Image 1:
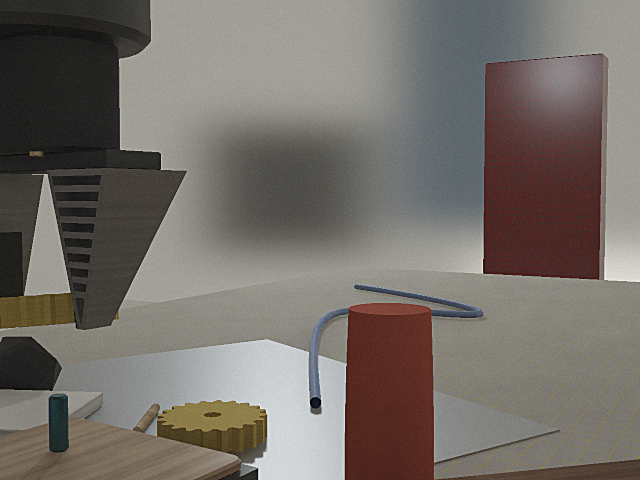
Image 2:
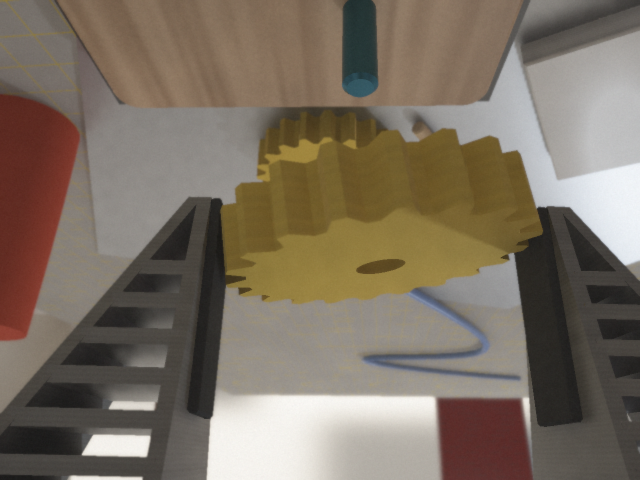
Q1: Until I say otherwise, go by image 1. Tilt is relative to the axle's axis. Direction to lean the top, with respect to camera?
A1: Toward the camera.
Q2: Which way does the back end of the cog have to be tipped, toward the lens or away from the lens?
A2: Toward the lens
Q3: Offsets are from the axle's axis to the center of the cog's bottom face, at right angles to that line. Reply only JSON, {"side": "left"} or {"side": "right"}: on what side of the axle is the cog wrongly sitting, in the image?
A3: {"side": "left"}
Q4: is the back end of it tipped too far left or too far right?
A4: left
